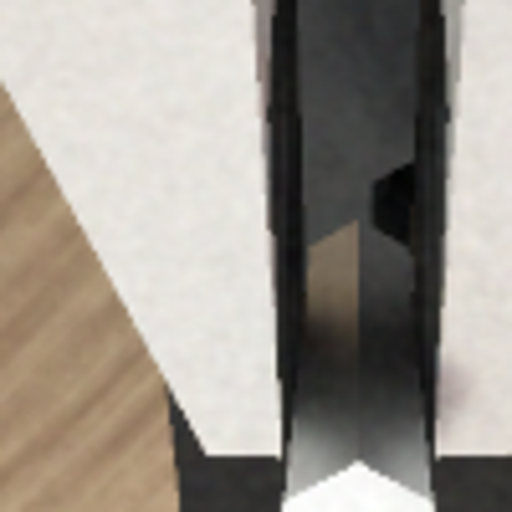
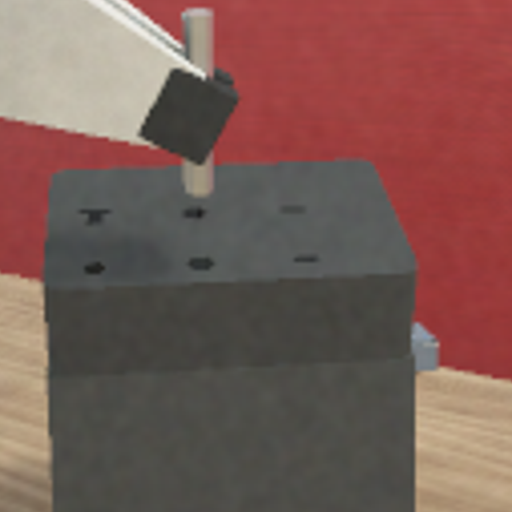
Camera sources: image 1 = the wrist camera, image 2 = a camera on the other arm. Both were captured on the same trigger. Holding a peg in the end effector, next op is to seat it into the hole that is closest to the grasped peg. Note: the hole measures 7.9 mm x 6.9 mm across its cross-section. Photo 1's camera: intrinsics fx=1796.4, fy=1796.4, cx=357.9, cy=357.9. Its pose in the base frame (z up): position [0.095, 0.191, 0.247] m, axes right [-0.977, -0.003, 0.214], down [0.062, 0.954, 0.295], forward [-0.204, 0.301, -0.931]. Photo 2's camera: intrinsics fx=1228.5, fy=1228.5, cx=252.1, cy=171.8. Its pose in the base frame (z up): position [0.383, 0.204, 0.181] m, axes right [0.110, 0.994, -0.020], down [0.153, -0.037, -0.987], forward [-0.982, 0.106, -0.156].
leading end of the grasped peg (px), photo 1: (358, 273)
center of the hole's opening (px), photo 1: (411, 208)
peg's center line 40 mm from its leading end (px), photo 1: (358, 484)
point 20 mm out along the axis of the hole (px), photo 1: (392, 269)
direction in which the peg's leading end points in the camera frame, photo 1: [0.00, -0.31, 0.95]
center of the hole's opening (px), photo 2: (201, 263)
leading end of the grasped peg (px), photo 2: (199, 190)
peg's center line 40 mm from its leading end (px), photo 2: (198, 40)
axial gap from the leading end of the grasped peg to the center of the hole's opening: 24 mm
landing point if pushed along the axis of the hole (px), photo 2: (199, 267)
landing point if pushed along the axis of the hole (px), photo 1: (385, 200)
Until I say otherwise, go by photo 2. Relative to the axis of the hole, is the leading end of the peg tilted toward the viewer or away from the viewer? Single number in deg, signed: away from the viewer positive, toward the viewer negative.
-5
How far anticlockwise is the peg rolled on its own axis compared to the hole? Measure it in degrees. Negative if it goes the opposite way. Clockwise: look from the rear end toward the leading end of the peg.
0
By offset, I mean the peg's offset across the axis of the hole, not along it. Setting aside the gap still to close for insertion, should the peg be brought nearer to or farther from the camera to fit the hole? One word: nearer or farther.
farther
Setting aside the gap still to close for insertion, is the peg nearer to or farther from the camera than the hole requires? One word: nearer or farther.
nearer
